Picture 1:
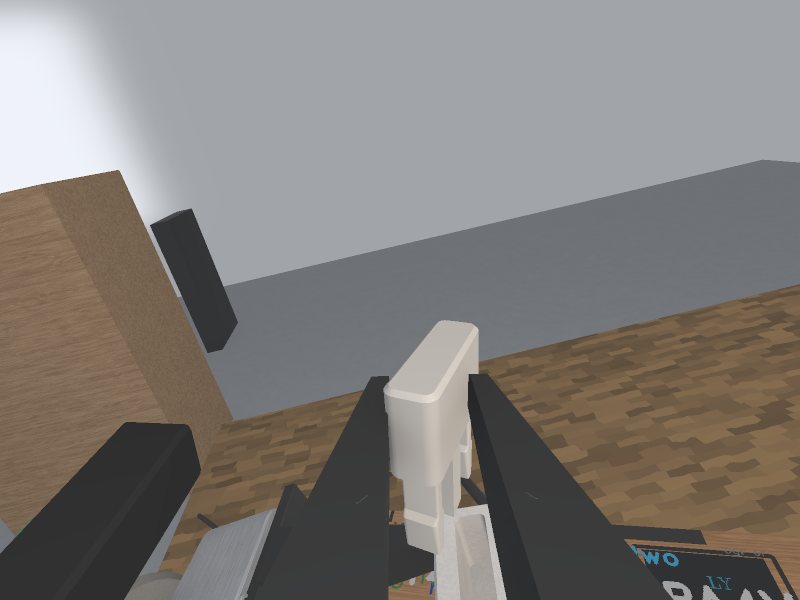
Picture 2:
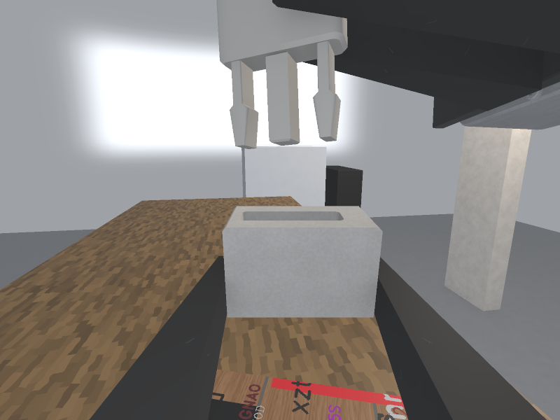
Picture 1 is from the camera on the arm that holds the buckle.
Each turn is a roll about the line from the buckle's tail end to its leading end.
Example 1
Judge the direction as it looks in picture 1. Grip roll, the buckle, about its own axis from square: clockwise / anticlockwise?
Clockwise
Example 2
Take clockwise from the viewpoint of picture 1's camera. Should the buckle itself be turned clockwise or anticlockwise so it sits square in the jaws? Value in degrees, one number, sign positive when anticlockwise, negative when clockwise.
24.4
